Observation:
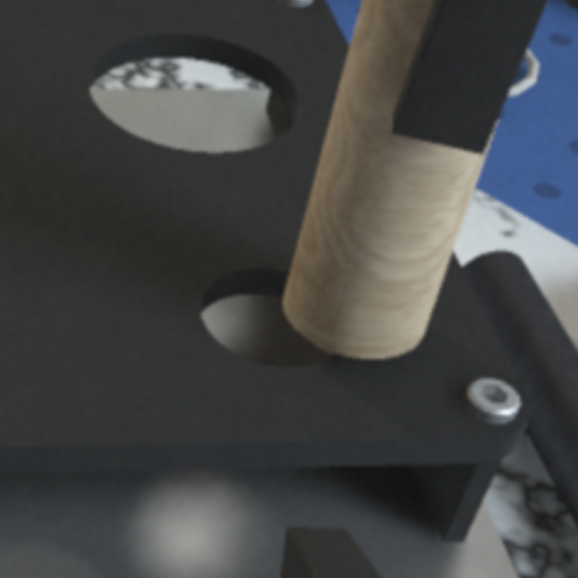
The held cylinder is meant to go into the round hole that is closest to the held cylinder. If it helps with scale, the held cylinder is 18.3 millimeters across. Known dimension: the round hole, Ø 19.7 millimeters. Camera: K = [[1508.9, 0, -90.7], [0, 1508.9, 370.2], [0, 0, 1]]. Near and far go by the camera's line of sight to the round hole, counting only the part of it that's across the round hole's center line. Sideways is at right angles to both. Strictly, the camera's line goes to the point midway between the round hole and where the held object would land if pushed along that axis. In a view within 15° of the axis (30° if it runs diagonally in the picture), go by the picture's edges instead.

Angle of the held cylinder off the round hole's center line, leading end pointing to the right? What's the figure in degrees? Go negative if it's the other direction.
1

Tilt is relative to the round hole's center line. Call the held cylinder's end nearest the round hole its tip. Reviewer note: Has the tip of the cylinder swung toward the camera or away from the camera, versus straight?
The tip has swung 3° toward the camera.

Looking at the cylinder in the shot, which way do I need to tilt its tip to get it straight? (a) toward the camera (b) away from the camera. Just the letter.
b

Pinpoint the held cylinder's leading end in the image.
(349, 324)

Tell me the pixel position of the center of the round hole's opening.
(274, 316)

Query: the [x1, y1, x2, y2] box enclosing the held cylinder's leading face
[295, 291, 404, 359]

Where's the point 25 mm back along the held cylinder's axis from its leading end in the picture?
(398, 165)

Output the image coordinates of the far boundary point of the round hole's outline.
(289, 272)

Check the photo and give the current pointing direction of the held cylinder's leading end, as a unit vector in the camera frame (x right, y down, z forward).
[-0.04, 0.75, 0.66]

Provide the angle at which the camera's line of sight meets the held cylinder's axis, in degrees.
53°

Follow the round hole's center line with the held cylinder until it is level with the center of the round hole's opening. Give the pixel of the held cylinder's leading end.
(348, 329)

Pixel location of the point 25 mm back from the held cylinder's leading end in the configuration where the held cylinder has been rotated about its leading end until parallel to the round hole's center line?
(400, 171)
